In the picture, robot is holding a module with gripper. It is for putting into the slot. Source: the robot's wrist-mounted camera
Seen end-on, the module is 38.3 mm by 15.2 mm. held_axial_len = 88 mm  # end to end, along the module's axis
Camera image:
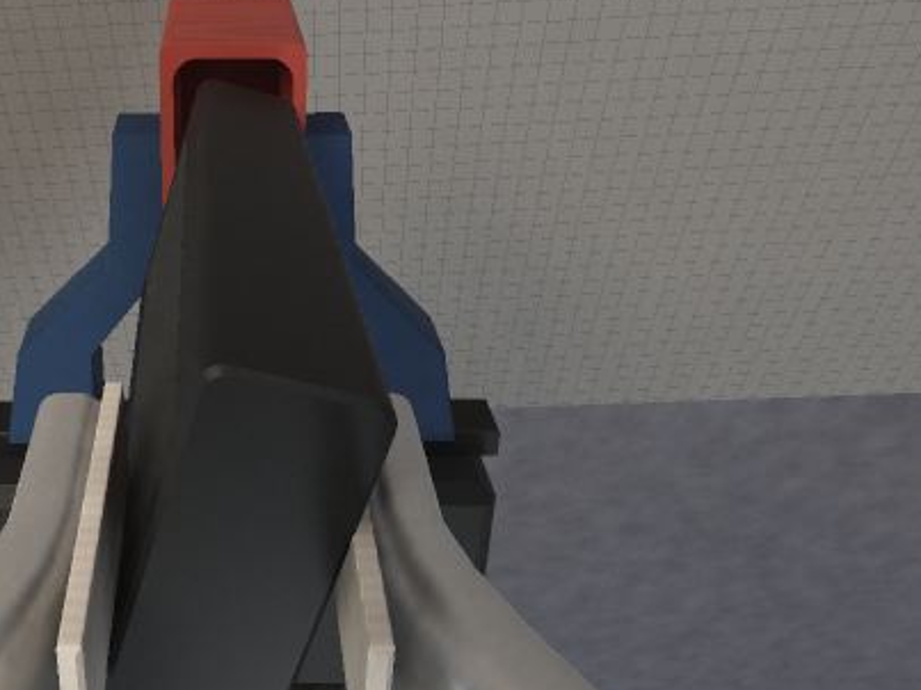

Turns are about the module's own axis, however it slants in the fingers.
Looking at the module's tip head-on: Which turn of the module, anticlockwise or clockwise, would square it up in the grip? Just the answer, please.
clockwise

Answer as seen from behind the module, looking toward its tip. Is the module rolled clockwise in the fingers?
yes
